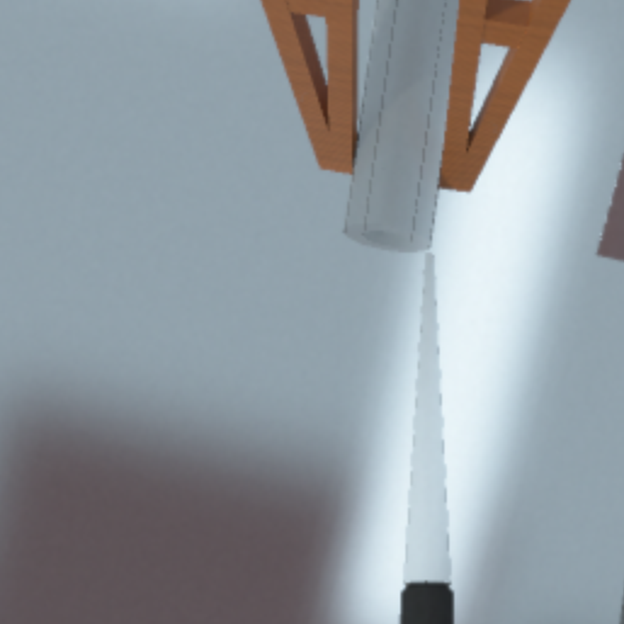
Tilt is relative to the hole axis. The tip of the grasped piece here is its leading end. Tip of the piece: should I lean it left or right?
Right.
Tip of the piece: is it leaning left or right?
Left.
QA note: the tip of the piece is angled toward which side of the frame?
Left
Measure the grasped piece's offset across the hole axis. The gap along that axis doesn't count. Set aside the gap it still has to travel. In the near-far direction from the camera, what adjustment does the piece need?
Move it nearer the camera.
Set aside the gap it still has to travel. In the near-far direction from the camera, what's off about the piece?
It's too far from the camera.
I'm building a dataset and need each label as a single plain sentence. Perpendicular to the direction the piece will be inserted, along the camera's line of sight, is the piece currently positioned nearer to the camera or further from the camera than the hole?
It is positioned further from the camera.
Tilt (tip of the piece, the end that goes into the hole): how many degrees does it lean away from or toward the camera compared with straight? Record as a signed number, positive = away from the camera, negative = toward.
14°
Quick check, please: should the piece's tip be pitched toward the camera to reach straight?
Yes
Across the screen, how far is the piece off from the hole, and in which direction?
6 mm to the right
